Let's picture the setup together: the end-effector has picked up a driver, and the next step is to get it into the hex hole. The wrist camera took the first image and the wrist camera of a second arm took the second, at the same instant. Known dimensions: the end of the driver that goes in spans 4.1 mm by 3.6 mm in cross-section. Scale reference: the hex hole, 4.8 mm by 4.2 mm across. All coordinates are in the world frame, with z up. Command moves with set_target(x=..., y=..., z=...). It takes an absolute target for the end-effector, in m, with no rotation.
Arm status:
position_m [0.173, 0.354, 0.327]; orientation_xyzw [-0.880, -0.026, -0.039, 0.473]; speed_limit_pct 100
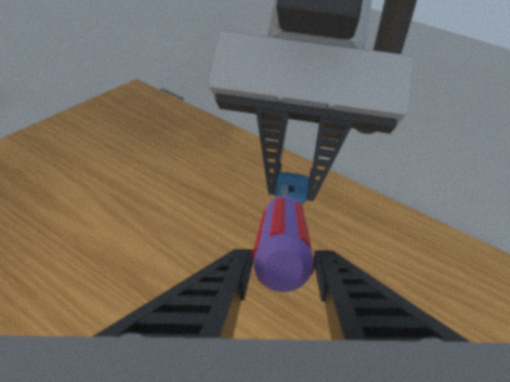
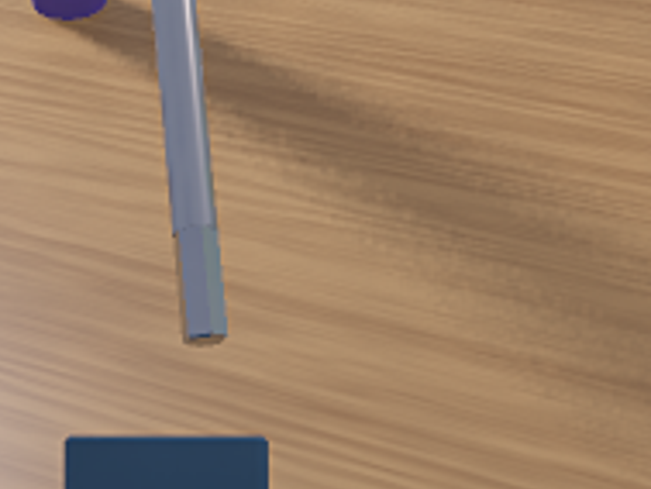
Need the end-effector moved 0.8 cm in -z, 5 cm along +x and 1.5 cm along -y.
set_target(x=0.223, y=0.339, z=0.319)
